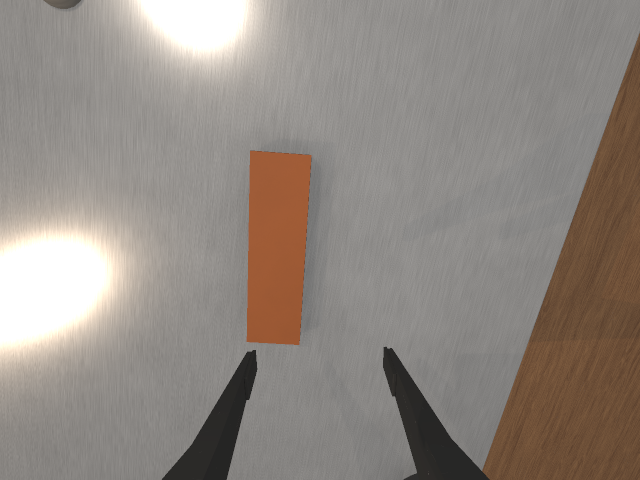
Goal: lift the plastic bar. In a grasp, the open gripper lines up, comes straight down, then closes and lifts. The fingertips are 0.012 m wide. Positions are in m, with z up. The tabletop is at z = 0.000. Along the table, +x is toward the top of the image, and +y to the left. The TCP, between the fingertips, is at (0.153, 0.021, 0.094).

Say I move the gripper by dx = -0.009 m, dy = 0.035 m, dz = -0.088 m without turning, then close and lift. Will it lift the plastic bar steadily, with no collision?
Yes

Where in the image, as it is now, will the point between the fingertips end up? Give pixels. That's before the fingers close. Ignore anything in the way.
(273, 300)
